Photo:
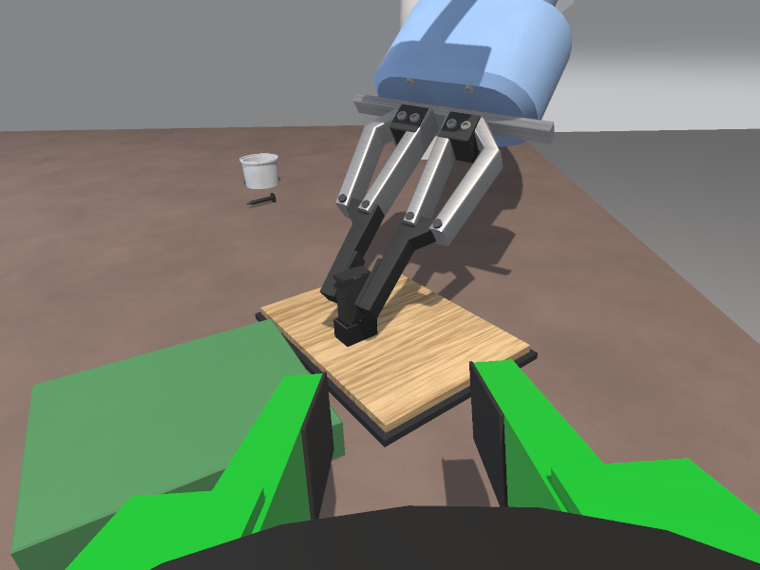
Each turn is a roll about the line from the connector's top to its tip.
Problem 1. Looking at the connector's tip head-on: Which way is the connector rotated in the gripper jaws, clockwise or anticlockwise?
anticlockwise
